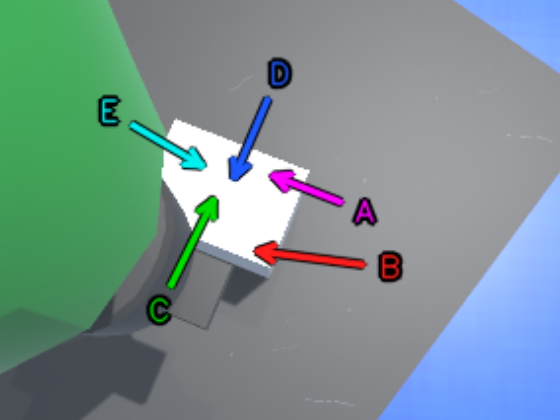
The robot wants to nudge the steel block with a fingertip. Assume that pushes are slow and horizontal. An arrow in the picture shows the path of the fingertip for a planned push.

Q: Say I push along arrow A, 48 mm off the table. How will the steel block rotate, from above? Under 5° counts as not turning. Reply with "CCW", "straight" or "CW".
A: CCW
